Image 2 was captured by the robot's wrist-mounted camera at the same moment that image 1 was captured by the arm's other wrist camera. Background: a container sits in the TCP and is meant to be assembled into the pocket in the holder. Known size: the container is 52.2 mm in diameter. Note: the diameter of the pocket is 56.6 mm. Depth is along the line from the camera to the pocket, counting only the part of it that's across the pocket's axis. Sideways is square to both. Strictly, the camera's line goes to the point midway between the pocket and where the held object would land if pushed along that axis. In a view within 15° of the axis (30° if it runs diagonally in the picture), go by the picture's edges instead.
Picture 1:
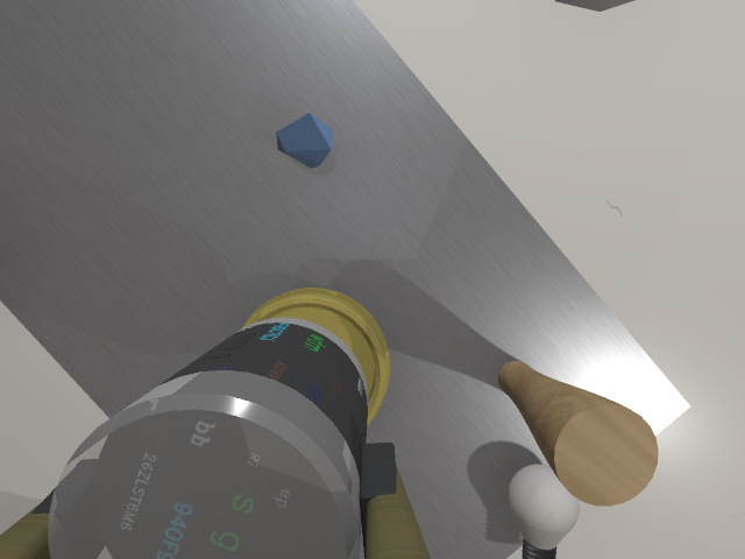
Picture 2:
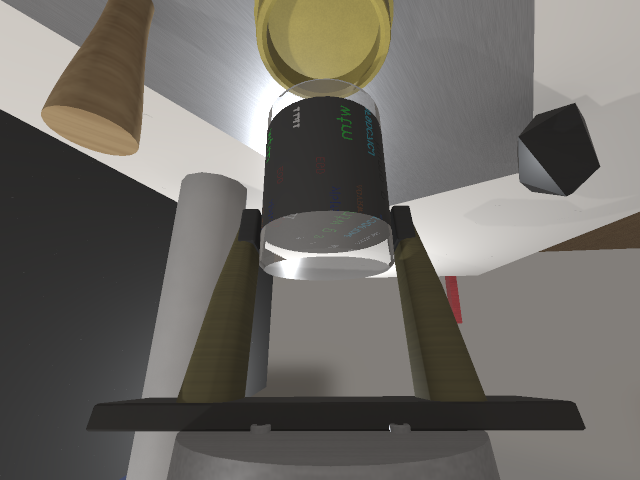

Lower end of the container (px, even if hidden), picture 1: x=286, y=396
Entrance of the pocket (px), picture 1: x=307, y=375
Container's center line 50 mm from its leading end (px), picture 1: x=238, y=483
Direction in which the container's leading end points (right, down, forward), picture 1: [0.01, -0.10, 1.00]
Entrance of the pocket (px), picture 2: x=323, y=49
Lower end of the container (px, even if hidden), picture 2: x=323, y=125
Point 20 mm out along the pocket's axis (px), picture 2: x=322, y=81
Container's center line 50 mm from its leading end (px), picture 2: x=325, y=222
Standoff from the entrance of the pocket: 41 mm
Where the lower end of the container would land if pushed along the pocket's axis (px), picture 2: x=324, y=58
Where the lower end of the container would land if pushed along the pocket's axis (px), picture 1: x=305, y=364

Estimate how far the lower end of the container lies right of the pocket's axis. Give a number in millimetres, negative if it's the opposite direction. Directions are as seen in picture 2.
1

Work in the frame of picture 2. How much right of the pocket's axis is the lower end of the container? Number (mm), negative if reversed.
1

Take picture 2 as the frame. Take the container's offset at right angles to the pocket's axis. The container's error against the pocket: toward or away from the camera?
Away

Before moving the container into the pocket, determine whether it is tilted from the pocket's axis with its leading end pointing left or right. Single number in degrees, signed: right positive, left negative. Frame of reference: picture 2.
-1

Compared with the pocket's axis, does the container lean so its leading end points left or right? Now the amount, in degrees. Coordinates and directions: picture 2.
Left, 1°

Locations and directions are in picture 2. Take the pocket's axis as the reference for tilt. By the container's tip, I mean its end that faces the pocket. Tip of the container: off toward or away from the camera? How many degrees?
Away, 2°
